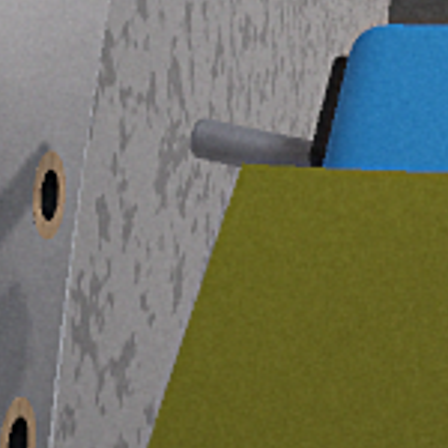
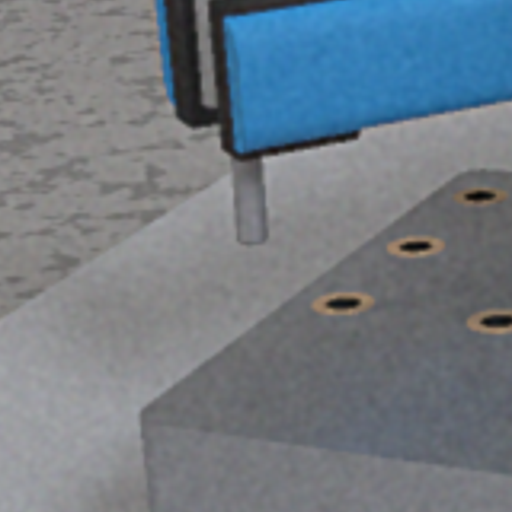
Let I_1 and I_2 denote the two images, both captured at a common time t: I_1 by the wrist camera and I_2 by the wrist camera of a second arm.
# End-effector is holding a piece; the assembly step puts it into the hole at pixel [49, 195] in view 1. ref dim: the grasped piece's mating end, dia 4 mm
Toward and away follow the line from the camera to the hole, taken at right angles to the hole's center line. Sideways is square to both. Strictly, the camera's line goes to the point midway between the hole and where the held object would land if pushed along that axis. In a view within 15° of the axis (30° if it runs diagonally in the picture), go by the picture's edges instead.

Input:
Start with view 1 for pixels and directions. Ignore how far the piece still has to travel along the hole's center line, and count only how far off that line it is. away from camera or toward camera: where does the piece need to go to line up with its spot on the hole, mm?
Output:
toward camera, 9.4 mm
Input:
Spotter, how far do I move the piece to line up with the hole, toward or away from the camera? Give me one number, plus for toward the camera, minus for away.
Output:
+9.4 mm
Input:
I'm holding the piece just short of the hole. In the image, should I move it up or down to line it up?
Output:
down
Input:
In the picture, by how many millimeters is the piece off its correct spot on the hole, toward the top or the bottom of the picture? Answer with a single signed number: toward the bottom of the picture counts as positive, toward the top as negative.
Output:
-6.8 mm
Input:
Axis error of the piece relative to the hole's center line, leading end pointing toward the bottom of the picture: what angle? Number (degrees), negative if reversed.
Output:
-9
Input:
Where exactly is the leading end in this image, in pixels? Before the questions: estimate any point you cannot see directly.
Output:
(193, 136)
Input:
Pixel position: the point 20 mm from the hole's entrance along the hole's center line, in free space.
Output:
(269, 215)
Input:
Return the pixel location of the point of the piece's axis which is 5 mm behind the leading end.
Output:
(244, 147)
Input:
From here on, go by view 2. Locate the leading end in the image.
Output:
(253, 243)
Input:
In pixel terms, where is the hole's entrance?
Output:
(343, 303)
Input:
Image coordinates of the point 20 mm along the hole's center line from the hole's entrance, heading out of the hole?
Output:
(331, 156)
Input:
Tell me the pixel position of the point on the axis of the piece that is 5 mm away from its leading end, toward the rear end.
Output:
(250, 204)
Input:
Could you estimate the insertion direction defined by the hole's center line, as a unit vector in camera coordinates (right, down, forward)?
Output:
[0.05, 0.92, 0.38]
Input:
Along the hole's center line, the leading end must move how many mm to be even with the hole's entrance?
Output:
10.7 mm
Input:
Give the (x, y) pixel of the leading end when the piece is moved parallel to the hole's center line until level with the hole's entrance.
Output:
(260, 322)
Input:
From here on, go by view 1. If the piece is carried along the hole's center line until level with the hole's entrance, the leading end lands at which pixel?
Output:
(88, 127)
